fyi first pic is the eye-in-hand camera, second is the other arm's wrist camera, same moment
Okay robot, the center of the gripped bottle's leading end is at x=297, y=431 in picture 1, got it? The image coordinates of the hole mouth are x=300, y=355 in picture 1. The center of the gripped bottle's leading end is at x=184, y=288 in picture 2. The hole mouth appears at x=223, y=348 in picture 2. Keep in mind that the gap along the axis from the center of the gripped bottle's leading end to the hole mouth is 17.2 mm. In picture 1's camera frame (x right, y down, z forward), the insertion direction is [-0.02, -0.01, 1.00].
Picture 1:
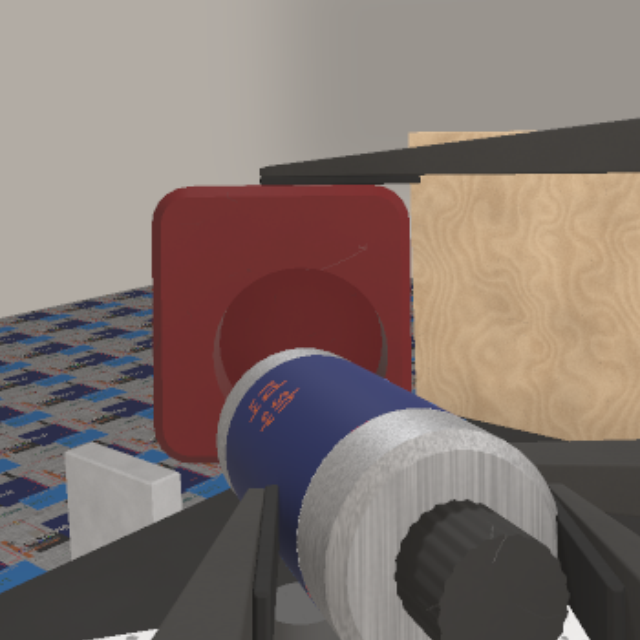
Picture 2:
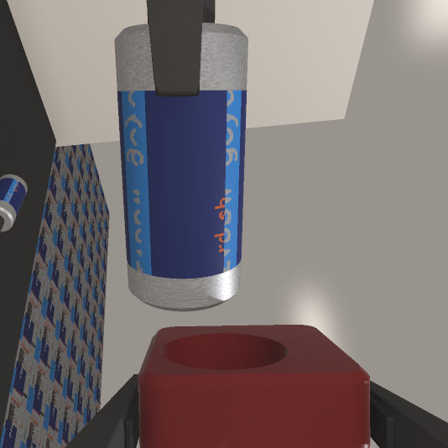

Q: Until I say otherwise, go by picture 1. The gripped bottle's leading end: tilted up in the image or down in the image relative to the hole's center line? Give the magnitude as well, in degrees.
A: 1 deg down

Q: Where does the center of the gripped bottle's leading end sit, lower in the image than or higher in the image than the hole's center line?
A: lower

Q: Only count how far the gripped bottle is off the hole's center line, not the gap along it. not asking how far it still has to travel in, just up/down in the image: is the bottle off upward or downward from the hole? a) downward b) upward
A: a
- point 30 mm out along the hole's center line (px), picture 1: x=300, y=388
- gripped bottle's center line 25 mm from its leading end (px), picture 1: x=342, y=468
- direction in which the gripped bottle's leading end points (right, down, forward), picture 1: [-0.30, 0.01, 0.95]
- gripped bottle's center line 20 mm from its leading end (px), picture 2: x=183, y=220
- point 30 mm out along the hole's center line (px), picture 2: x=222, y=242
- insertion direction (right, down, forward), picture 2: [0.02, 1.00, 0.03]
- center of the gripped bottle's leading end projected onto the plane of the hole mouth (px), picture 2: x=185, y=348
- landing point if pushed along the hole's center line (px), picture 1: x=298, y=408

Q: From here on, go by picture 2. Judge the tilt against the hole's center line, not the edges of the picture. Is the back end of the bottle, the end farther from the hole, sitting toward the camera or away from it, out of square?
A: Toward the camera

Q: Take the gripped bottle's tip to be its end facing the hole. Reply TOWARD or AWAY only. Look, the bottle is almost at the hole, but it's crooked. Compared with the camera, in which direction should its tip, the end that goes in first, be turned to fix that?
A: TOWARD
